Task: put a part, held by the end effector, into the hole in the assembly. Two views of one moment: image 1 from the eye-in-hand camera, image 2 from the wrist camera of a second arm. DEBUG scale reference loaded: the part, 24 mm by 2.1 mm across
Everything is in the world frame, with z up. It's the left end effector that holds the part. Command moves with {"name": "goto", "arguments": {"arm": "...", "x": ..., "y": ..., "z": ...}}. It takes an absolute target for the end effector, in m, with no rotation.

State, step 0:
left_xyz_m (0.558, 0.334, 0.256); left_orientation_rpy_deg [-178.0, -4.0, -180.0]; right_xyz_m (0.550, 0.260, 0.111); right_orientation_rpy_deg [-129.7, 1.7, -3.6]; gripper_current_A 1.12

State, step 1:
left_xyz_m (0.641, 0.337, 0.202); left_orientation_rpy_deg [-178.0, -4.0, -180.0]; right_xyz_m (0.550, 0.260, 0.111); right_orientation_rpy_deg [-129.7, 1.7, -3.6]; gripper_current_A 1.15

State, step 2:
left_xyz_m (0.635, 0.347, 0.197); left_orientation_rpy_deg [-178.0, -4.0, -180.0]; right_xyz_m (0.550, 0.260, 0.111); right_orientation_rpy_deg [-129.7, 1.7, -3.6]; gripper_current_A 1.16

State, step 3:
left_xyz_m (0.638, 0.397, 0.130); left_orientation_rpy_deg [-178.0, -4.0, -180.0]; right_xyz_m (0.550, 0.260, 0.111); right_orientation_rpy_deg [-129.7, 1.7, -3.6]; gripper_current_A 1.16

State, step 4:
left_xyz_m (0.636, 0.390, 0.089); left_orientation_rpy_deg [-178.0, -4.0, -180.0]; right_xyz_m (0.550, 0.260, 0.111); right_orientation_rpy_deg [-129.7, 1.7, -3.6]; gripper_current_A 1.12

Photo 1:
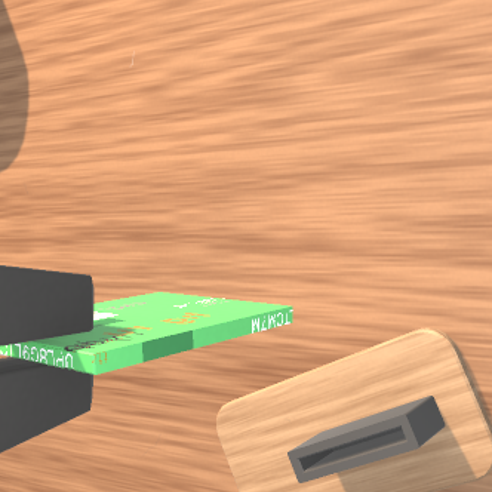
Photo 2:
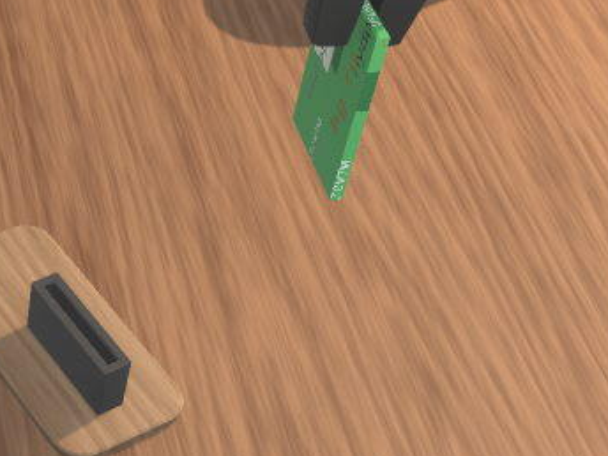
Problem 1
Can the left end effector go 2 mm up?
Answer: {"name": "goto", "arguments": {"arm": "left", "x": 0.636, "y": 0.390, "z": 0.091}}
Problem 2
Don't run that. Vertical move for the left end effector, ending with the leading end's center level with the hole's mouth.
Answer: {"name": "goto", "arguments": {"arm": "left", "x": 0.636, "y": 0.390, "z": 0.041}}
